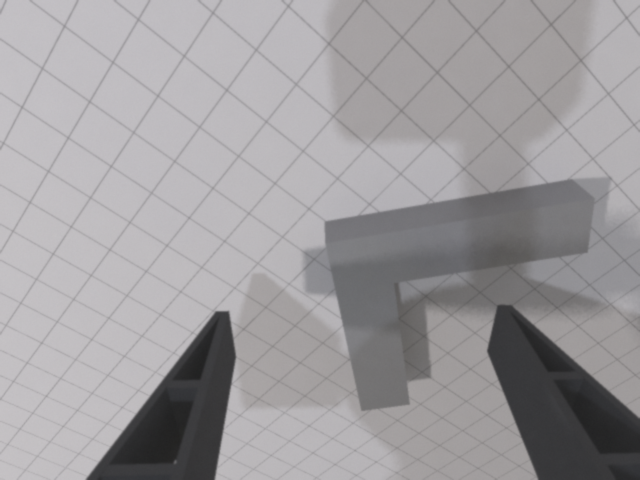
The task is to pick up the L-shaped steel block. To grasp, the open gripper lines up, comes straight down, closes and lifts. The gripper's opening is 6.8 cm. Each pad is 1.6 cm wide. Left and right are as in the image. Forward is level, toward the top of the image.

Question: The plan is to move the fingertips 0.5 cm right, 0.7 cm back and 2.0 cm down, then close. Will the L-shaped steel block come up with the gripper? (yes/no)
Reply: yes
